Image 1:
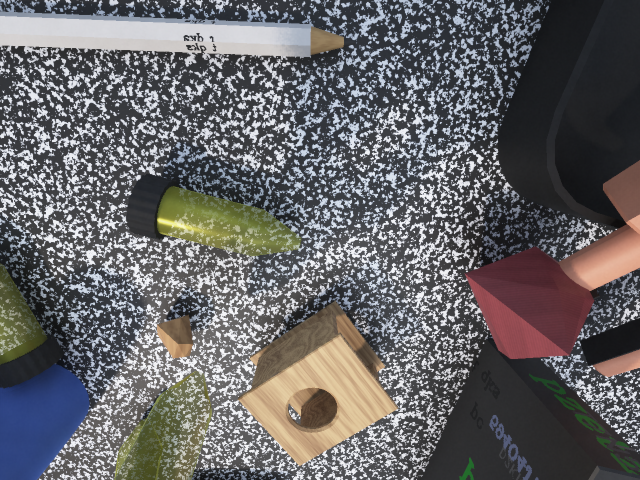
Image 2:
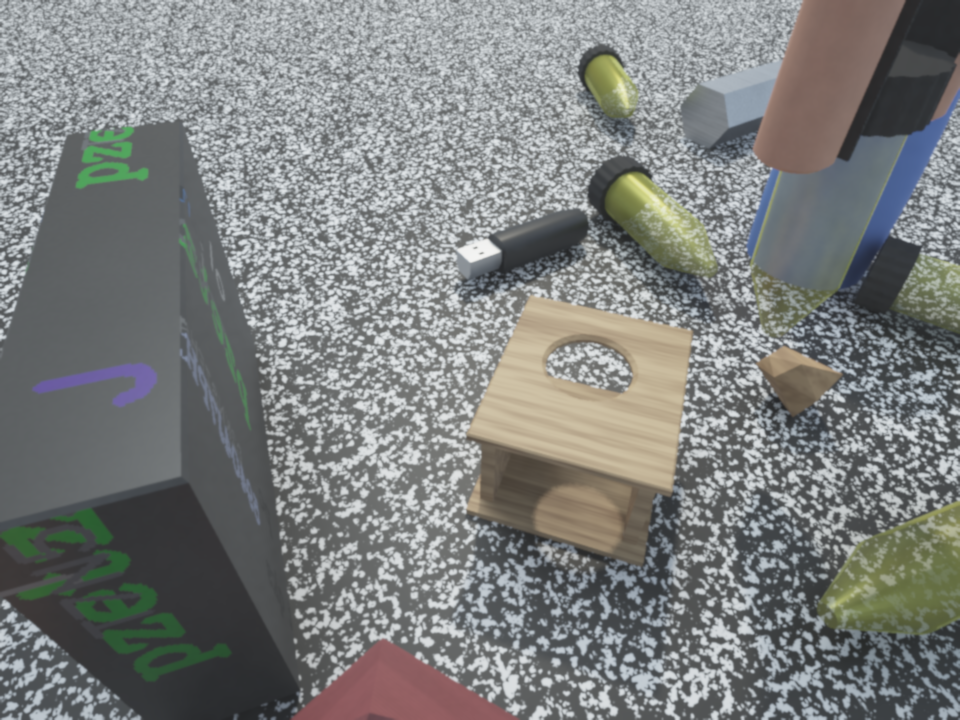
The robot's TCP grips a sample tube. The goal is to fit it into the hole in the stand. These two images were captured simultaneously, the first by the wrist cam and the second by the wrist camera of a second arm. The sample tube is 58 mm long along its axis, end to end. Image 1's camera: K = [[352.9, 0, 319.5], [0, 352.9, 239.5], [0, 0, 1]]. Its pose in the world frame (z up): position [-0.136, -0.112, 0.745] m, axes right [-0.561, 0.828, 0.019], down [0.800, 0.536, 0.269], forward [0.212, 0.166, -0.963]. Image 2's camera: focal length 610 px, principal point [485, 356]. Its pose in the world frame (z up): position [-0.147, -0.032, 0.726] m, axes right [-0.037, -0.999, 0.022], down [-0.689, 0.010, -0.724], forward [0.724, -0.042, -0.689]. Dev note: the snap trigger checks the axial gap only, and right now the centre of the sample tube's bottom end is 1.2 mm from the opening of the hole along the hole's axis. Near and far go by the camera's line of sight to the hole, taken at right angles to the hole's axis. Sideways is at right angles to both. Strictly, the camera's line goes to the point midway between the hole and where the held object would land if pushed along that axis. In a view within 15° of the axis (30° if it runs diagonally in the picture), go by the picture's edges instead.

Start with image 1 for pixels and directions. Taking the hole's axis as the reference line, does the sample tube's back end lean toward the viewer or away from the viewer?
Away
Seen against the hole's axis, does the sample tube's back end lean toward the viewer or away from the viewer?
Away
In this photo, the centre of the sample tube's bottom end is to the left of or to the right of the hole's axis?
Left
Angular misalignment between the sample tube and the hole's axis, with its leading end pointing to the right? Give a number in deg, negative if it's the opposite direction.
-2
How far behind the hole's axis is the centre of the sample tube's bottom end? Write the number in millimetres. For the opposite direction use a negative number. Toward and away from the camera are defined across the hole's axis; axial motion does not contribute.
-6.5
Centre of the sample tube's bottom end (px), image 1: [197, 376]
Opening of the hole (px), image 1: [312, 410]
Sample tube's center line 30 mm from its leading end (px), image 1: [166, 451]
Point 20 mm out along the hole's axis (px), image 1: [312, 457]
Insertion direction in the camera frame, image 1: [-0.02, -0.27, 0.96]
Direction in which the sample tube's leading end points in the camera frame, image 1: [-0.04, -0.31, 0.95]
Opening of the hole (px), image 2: [589, 365]
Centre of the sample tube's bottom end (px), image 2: [772, 331]
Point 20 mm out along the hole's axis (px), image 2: [604, 290]
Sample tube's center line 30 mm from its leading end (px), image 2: [818, 210]
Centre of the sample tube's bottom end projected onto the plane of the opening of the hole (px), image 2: [770, 335]
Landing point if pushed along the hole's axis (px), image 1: [198, 373]
